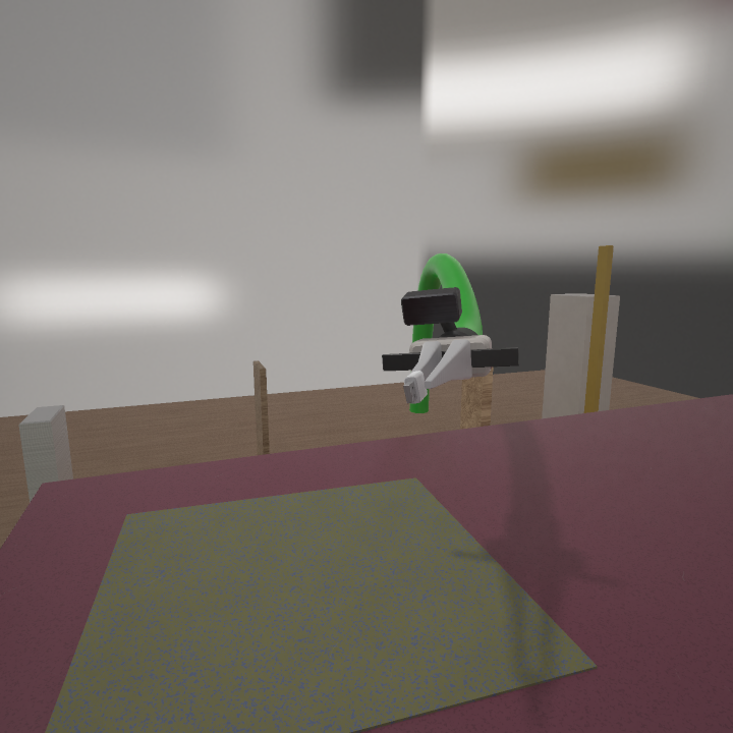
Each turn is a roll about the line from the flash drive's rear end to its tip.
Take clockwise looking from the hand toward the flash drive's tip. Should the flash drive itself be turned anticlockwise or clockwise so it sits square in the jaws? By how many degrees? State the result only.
anticlockwise, 8 degrees
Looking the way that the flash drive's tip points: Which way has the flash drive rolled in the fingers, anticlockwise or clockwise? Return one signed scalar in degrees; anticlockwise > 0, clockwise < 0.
-8
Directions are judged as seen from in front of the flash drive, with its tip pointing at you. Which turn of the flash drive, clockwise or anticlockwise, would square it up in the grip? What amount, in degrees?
clockwise, 8 degrees
